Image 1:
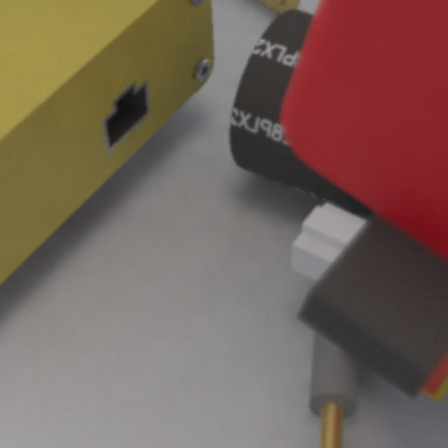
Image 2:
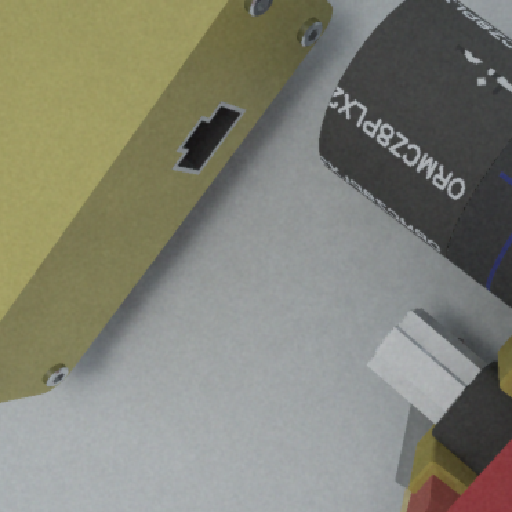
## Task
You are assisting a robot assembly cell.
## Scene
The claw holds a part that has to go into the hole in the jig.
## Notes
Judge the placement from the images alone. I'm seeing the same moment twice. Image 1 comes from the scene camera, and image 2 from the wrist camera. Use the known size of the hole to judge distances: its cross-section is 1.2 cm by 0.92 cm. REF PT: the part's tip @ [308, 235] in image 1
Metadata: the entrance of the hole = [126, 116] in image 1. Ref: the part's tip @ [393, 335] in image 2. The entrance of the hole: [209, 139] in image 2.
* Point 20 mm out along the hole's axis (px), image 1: [214, 156]
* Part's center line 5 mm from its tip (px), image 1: [332, 246]
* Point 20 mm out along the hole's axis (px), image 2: [299, 220]
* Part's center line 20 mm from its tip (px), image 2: [486, 415]
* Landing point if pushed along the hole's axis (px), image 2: [204, 162]
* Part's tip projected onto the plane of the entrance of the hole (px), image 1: [114, 144]

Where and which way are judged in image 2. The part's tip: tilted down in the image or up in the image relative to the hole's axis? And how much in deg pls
Down, 2°

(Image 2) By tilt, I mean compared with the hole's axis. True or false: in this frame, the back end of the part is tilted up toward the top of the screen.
True

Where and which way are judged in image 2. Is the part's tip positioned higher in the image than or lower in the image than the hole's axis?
Lower

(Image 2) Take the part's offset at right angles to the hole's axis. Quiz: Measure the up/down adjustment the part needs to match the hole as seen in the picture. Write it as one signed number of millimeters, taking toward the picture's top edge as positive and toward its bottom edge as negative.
+3 mm

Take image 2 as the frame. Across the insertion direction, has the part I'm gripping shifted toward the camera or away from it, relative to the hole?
It has shifted away from the camera.

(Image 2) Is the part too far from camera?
Yes

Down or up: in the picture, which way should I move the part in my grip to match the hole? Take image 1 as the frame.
up

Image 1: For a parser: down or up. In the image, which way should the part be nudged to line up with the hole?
up
